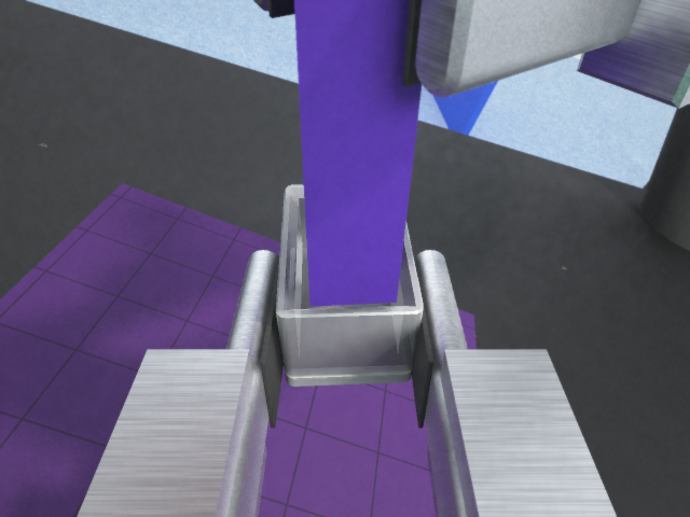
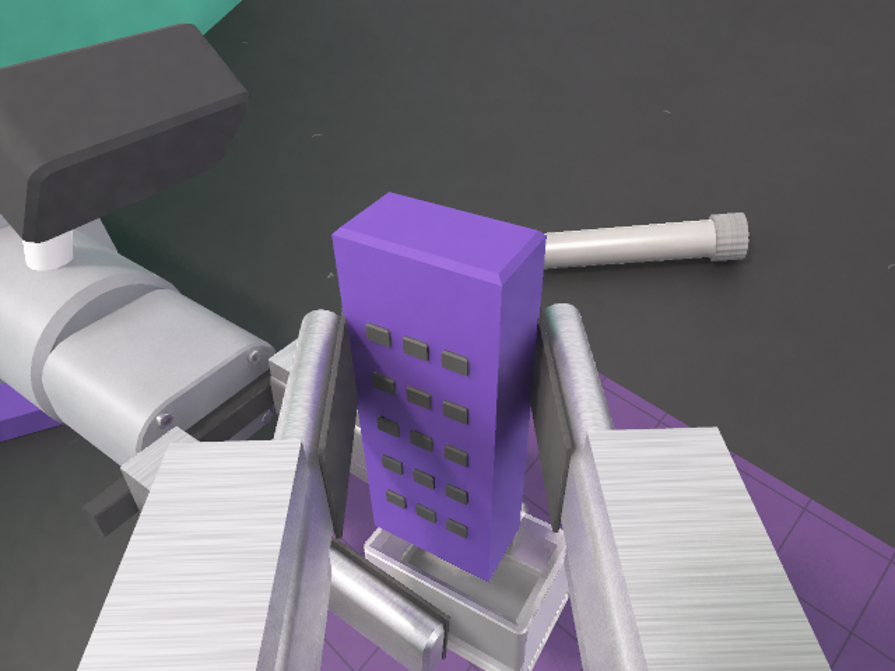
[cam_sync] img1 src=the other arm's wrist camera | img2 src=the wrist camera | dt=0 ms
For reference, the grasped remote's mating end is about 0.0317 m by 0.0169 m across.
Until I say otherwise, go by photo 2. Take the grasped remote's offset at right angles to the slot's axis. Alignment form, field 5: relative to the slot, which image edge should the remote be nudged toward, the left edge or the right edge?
Right edge

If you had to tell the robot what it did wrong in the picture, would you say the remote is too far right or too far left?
I'd say it's too far left.

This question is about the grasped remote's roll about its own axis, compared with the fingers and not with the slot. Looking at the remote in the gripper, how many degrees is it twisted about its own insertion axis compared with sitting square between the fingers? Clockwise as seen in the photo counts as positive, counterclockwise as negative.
31°

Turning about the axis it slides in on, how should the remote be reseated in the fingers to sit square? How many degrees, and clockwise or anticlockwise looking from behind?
31 degrees anticlockwise

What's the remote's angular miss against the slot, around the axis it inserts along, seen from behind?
2 degrees counterclockwise

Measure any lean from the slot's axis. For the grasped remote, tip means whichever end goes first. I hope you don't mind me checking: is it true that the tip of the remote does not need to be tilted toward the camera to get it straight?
No

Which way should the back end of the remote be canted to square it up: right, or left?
It should be canted left.

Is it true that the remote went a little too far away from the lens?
Yes

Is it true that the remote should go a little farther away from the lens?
No

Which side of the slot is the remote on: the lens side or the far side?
the far side
